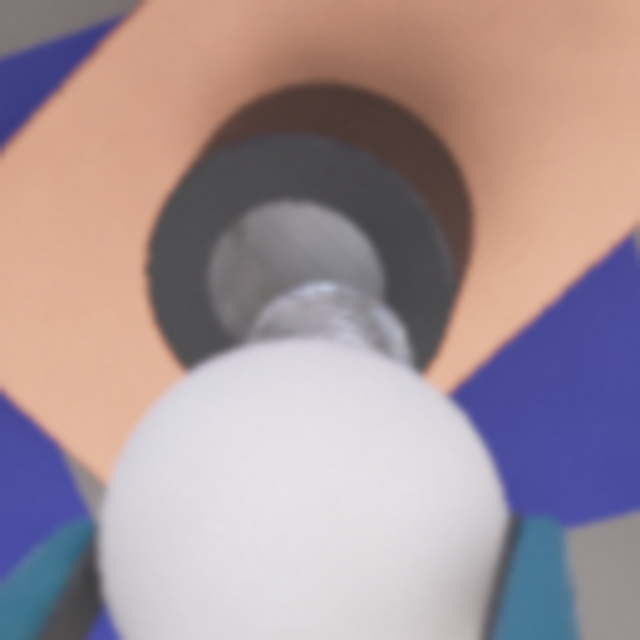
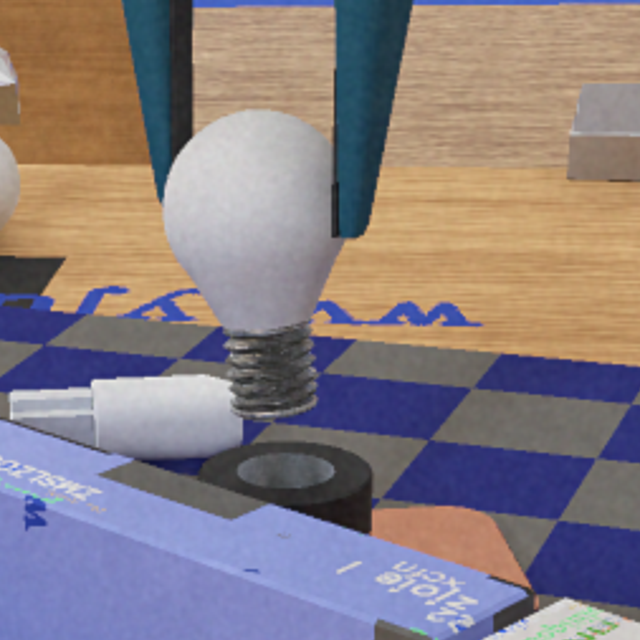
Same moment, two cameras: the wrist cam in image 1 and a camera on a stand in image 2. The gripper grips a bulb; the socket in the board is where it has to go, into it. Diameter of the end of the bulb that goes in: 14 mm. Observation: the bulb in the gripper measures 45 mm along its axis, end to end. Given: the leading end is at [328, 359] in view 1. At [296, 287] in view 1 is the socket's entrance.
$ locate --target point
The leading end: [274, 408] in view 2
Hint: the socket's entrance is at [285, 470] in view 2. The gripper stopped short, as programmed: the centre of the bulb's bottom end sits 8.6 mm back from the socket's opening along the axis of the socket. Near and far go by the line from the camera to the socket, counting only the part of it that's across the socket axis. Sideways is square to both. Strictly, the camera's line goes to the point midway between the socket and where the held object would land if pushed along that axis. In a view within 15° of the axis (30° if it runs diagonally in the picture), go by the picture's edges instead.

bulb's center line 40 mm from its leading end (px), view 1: [295, 612]
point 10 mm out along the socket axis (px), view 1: [272, 334]
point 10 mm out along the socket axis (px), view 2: [286, 409]
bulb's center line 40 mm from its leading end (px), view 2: [251, 146]
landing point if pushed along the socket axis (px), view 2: [274, 459]
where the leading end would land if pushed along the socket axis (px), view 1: [346, 317]
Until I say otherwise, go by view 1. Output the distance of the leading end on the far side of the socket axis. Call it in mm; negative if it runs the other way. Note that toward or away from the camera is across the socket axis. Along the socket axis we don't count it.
+0.6
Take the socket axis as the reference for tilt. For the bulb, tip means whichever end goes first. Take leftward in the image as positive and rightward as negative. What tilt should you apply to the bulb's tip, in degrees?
-6°
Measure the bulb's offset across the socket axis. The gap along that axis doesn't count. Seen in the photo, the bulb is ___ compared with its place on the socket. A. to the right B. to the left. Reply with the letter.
A
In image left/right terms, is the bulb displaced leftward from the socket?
No
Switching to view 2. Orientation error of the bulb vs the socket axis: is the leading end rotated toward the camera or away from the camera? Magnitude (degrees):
toward, 4°
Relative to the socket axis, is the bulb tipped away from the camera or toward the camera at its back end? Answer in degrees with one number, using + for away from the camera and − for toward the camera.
+4
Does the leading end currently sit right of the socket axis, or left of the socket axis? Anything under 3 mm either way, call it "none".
none
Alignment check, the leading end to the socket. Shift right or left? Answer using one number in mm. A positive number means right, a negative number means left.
+1.8
